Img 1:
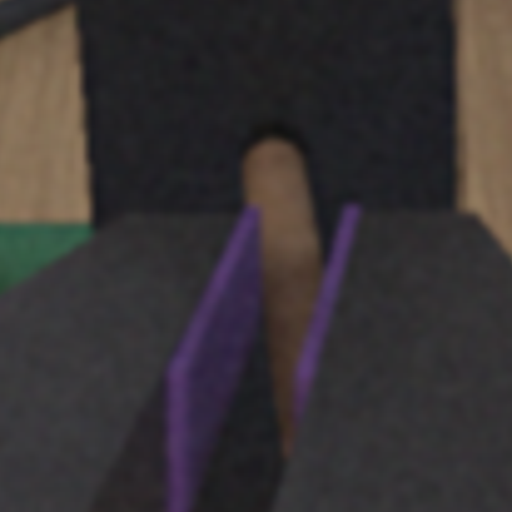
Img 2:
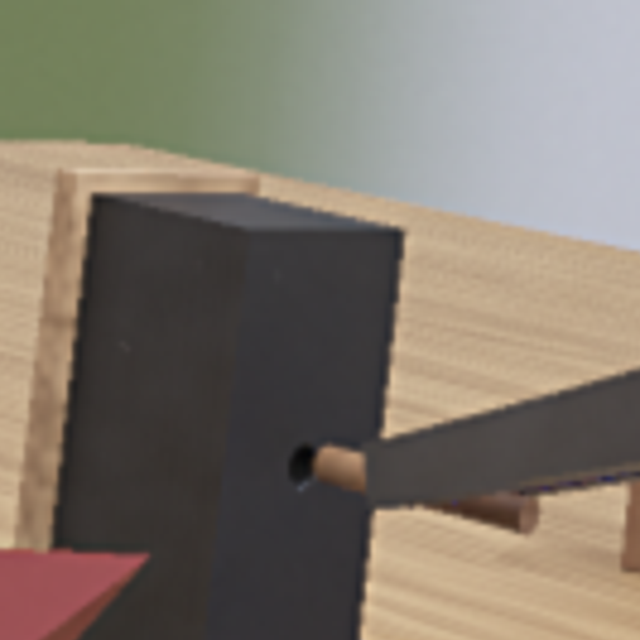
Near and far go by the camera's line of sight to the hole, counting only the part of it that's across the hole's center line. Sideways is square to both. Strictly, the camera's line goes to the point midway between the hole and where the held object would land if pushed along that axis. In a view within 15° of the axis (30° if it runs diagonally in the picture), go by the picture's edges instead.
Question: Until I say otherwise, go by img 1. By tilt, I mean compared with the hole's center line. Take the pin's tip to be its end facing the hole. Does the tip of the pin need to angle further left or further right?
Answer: Further right
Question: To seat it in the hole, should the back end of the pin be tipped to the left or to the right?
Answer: left
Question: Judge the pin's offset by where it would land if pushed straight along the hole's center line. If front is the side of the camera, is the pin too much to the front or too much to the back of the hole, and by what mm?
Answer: Too much to the front, 0.9 mm.
